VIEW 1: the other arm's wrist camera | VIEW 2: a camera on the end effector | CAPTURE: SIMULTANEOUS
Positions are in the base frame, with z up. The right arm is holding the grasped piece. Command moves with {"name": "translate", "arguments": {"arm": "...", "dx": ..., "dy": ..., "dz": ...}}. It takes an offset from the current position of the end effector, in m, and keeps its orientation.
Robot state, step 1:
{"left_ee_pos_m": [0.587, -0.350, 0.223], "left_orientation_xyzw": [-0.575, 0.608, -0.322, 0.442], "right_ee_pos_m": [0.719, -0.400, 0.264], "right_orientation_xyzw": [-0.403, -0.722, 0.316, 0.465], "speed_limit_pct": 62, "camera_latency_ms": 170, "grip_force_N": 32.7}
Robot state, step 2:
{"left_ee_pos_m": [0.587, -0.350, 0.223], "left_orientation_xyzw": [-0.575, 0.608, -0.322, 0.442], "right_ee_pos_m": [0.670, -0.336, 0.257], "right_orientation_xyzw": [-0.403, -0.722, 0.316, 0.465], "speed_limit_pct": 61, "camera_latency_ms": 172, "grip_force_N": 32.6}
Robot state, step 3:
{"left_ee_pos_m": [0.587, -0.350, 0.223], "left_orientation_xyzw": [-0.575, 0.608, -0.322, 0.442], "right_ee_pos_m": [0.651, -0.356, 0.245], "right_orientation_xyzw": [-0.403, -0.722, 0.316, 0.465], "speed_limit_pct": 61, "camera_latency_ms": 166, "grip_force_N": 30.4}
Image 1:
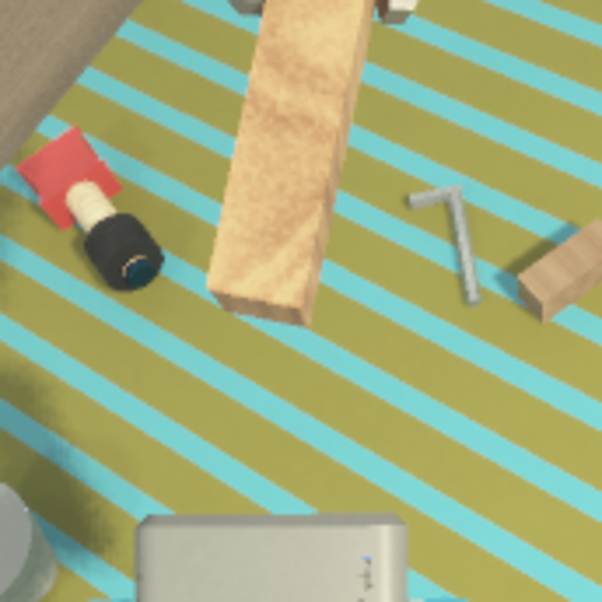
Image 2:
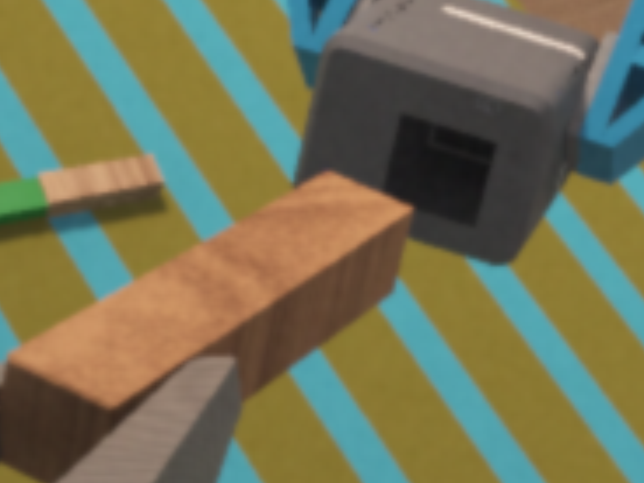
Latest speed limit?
61%
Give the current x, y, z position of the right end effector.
[0.651, -0.356, 0.245]
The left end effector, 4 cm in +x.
{"name": "translate", "arguments": {"arm": "left", "dx": 0.040, "dy": 0.000, "dz": 0.000}}
